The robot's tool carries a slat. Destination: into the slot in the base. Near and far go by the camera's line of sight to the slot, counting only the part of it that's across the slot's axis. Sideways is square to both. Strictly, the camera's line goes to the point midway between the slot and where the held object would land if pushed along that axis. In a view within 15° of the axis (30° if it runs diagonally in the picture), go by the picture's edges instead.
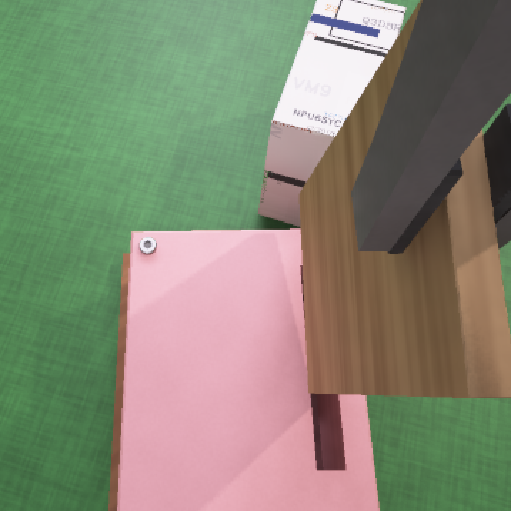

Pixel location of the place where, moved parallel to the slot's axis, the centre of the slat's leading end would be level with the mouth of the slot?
(308, 300)
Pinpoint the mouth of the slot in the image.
(321, 360)
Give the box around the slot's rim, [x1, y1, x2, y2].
[300, 265, 346, 470]
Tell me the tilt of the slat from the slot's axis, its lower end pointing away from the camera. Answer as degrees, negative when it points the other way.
6
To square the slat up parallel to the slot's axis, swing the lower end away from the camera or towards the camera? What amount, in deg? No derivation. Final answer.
6 degrees towards
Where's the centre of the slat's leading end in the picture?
(314, 289)
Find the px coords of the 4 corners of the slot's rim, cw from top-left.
(300, 265), (325, 265), (346, 470), (316, 470)
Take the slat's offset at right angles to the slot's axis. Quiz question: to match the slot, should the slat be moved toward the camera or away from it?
Toward it
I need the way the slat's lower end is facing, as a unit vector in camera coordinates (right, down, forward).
[-0.05, 0.24, 0.97]
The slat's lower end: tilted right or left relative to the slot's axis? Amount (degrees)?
9 degrees left
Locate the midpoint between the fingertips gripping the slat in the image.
(419, 224)
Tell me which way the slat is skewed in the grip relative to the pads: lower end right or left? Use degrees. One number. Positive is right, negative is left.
-4
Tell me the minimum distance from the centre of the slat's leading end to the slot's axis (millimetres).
18
